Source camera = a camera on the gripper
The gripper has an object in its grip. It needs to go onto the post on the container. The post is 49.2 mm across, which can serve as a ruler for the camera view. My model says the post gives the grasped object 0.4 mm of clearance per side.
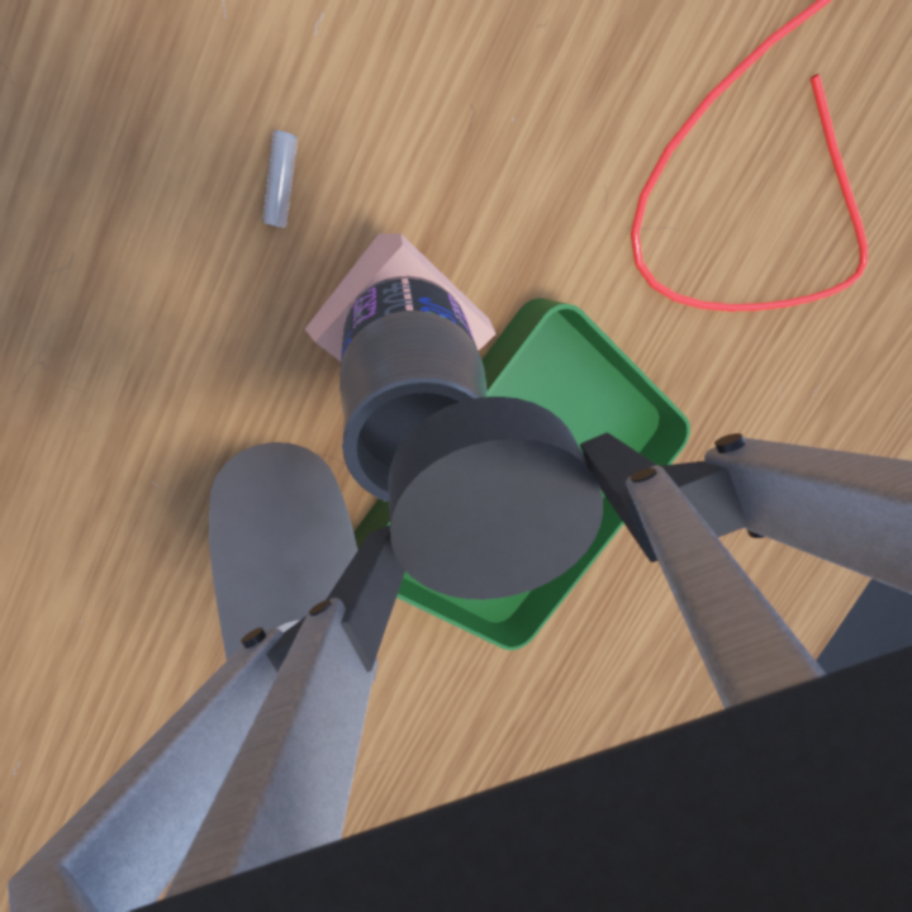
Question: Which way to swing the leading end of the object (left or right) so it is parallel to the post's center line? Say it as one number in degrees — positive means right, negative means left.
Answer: 0

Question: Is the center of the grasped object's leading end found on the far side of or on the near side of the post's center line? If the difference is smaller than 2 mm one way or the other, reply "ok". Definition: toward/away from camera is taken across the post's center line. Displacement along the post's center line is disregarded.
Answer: ok

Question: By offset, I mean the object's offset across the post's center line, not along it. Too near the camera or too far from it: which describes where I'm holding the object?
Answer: Too near the camera.
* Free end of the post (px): [421, 449]
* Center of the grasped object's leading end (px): [485, 480]
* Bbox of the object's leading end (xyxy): [388, 396, 579, 549]
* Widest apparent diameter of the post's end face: 150 px
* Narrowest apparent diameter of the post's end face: 122 px
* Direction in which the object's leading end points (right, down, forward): [-0.13, -0.58, 0.80]
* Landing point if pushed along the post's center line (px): [473, 434]
